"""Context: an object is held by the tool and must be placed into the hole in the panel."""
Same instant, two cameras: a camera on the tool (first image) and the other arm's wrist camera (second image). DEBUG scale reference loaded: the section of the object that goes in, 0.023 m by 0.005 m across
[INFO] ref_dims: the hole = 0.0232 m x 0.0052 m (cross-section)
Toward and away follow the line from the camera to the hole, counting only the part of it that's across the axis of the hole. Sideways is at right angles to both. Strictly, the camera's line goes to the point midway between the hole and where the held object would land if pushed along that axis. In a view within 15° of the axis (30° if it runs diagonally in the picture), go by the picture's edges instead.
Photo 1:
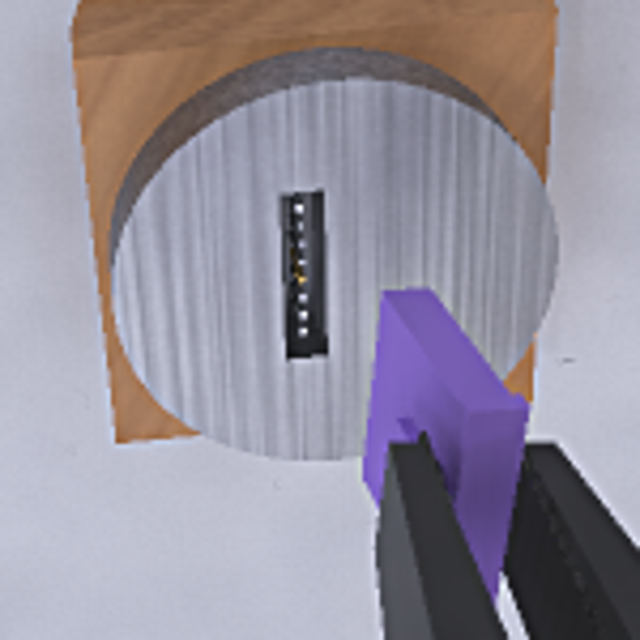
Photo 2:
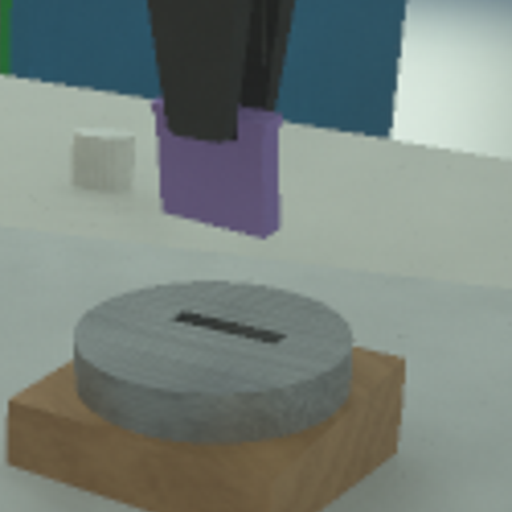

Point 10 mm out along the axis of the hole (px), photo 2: (228, 278)
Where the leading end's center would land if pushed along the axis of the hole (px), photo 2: (218, 337)
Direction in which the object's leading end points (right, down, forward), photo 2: [0.09, 0.87, 0.49]
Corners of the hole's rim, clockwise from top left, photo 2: (169, 319), (183, 310), (288, 335), (275, 344)
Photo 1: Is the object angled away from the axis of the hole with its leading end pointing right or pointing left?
Left
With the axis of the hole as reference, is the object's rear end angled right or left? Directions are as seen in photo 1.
Right
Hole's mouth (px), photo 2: (228, 327)
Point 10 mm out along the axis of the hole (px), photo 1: (320, 324)
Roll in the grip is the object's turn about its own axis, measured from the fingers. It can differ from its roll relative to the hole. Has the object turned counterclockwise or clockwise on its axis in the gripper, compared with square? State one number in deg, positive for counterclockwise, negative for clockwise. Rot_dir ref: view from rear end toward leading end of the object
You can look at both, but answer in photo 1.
0
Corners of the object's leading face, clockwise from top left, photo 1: (380, 289), (428, 285), (405, 470), (360, 475)
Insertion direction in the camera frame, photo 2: [0.03, 0.92, 0.39]
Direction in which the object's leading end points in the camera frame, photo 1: [-0.15, -0.43, 0.89]
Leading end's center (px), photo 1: (393, 383)
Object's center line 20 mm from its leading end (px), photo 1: (473, 510)
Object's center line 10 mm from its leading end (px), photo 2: (217, 170)
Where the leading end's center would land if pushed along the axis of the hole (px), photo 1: (347, 267)
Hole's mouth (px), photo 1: (304, 277)
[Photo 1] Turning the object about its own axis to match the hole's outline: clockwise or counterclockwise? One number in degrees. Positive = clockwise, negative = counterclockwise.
-6
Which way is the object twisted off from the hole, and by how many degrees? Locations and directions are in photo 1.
Clockwise, 6°
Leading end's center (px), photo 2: (219, 221)
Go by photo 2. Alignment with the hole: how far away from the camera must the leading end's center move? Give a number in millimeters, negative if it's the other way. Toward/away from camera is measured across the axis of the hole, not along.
+4.9
